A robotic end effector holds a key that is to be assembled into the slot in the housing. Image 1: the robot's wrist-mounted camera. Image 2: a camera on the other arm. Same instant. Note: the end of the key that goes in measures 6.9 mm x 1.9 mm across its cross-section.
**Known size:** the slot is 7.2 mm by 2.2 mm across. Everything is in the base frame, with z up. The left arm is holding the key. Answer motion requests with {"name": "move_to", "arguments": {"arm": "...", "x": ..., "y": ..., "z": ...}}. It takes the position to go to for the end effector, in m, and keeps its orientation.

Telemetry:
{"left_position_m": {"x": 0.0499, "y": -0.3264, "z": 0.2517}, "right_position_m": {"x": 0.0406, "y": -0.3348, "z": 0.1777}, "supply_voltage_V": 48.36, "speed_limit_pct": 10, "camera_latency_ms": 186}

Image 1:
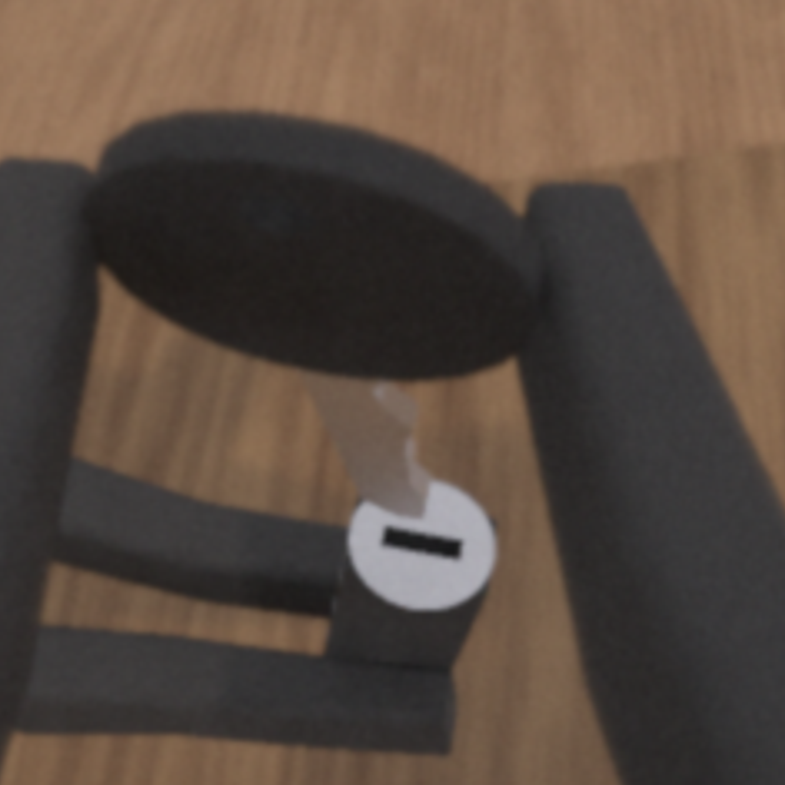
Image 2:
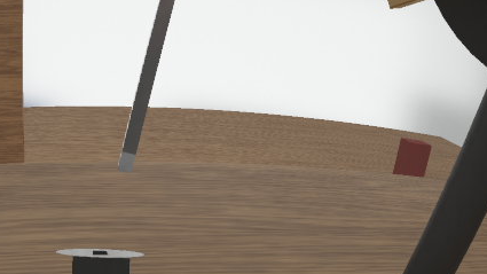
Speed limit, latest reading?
10%
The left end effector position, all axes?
{"x": 0.0499, "y": -0.3264, "z": 0.2517}
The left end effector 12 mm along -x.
{"name": "move_to", "arguments": {"arm": "left", "x": 0.0379, "y": -0.3264, "z": 0.2517}}
